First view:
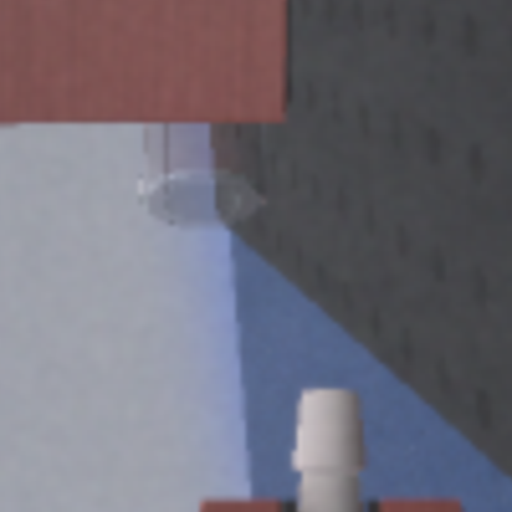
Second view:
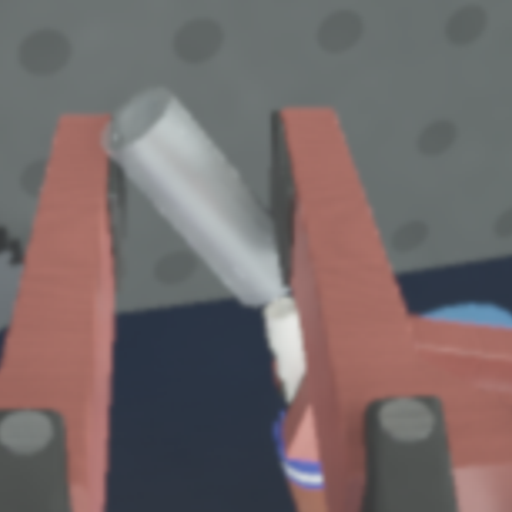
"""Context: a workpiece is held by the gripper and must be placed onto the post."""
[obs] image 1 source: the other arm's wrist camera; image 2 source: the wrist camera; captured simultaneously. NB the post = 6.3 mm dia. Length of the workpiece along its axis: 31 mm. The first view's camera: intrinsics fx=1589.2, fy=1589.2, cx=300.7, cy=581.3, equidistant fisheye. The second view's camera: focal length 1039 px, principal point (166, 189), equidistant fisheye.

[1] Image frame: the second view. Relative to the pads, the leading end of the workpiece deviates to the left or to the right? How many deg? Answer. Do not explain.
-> Right, 34 degrees
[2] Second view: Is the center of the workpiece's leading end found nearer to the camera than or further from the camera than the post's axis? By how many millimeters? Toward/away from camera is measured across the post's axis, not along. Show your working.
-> The second view: leading end at (271, 275), post at (281, 309)
The first view: leading end at (202, 202), post at (330, 391)
Let g be the gap along the axis, d the offset away from the second view's camera, and s the offset to the right in the second view
s ≈ -0.1 mm
In the second view it looks 4.8 mm out along the axis: 0.74 g + 0.67 d = 4.8
In the first view it looks -10.9 mm across the axis (right is positive): 0.99 d + 0.11 s = -10.9
Solving: g = 16.4 mm, d = -11.0 mm
=> Nearer, 11.0 mm
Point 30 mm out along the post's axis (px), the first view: (330, 50)
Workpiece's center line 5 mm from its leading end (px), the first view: (202, 152)
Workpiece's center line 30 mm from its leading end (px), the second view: (140, 124)
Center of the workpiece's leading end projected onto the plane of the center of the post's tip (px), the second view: (294, 357)
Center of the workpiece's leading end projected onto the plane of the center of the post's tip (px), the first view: (202, 391)
